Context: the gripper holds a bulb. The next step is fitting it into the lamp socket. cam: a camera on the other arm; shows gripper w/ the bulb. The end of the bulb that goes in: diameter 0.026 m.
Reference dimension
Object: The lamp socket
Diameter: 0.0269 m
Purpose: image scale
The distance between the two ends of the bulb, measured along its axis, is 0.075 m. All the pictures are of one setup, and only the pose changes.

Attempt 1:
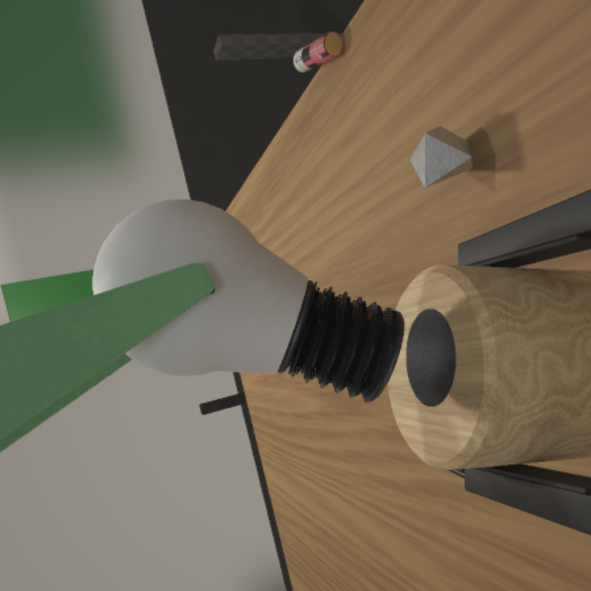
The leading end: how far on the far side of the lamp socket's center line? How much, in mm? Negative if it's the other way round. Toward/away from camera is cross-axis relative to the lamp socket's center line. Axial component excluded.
-2.7
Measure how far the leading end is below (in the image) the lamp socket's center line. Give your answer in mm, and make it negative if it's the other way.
-0.2
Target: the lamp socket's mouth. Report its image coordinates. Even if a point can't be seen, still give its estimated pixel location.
(428, 357)
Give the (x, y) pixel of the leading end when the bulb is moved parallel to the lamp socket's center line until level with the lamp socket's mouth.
(433, 356)
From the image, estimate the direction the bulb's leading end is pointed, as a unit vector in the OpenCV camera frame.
[0.94, 0.31, 0.11]

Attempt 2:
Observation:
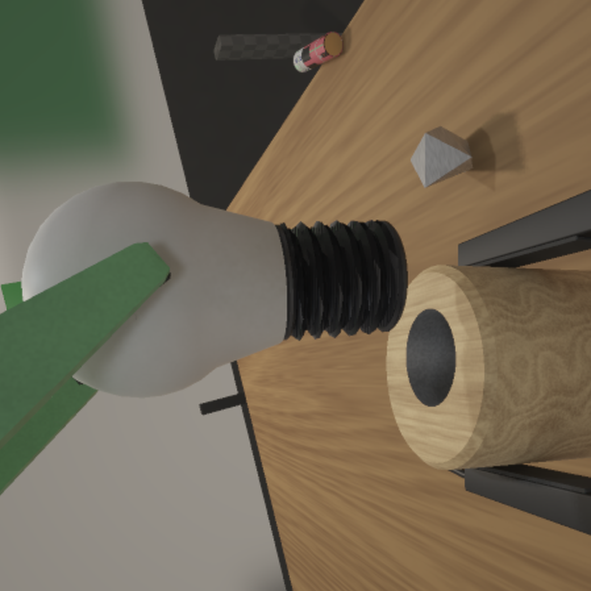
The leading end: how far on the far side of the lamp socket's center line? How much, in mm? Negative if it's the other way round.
-16.4
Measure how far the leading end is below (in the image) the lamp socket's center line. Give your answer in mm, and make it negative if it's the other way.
-20.2
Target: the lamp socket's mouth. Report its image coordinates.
(428, 357)
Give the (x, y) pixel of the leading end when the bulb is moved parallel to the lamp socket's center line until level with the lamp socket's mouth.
(465, 278)
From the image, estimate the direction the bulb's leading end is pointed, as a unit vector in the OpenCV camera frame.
[0.97, -0.10, 0.22]

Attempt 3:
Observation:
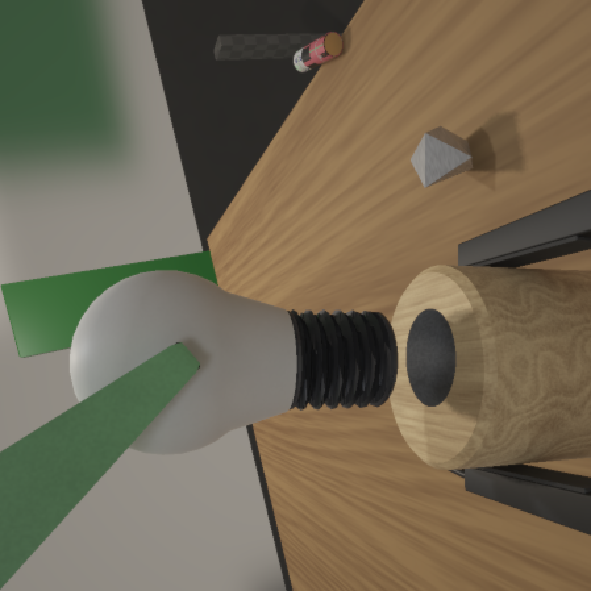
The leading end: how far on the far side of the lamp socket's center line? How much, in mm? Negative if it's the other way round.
0.0
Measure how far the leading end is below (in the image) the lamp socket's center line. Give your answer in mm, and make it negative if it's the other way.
0.0
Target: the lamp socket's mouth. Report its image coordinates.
(428, 357)
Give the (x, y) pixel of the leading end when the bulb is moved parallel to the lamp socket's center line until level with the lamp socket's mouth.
(428, 357)
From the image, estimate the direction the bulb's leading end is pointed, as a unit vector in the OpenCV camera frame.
[0.96, -0.02, 0.27]

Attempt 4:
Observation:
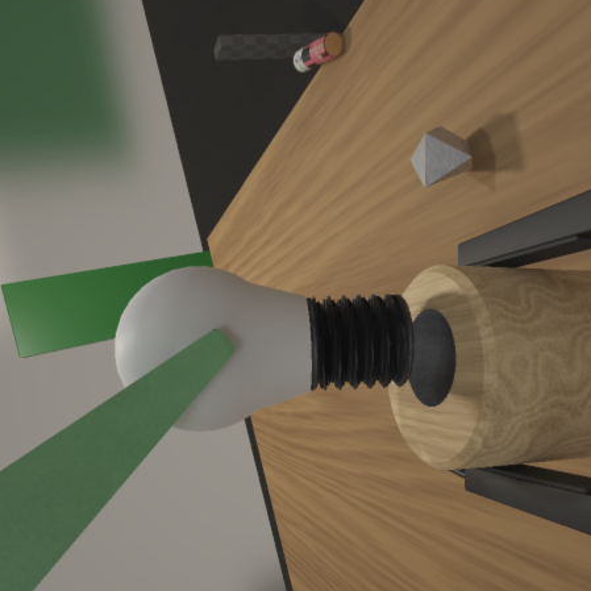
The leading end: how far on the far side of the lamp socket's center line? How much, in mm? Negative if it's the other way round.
+1.5
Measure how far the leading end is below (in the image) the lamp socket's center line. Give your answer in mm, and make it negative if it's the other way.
-5.0
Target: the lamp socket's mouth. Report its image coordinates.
(428, 357)
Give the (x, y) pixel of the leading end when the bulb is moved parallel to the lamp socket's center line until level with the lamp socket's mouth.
(425, 339)
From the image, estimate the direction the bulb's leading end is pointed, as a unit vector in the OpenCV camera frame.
[1.00, -0.05, 0.08]

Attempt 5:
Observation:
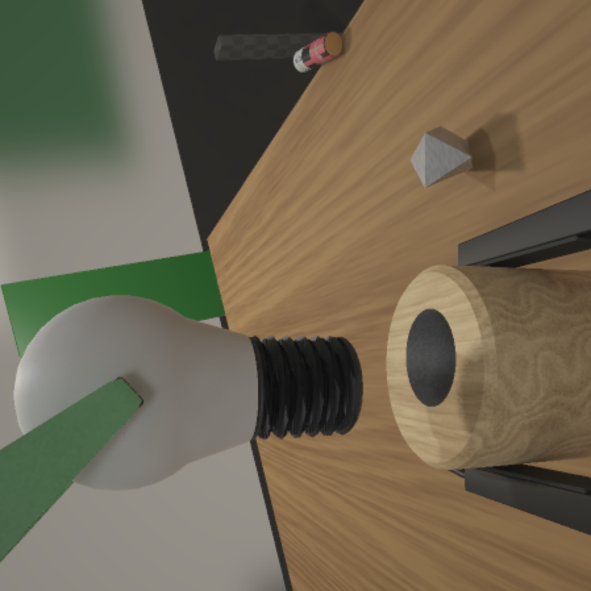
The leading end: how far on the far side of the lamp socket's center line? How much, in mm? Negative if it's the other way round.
-0.4
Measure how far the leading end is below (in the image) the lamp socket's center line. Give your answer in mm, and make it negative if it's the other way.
+6.7
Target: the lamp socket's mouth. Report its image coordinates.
(428, 357)
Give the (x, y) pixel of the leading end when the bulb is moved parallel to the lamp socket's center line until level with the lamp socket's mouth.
(430, 382)
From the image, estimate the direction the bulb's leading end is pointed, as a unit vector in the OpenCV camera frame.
[0.94, -0.01, 0.33]

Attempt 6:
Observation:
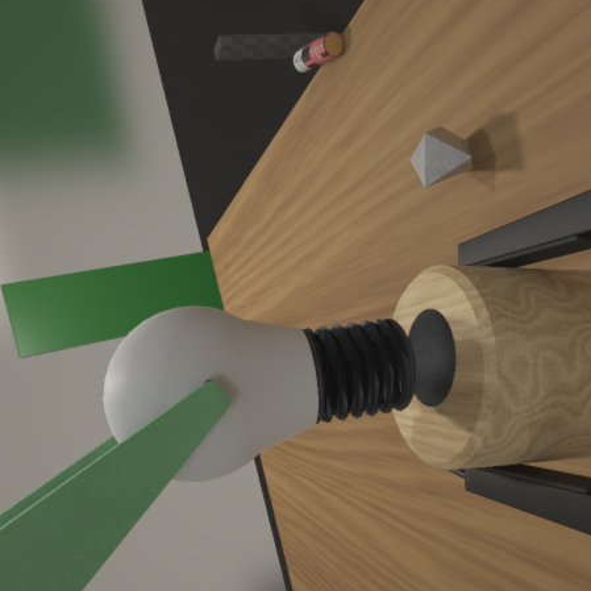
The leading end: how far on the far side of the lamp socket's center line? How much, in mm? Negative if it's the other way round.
+1.5
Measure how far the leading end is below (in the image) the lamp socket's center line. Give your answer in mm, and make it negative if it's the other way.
+1.4
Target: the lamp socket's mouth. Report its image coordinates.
(428, 357)
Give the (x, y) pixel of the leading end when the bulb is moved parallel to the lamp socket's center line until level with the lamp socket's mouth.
(426, 363)
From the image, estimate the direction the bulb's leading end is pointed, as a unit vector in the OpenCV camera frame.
[0.97, -0.14, 0.22]
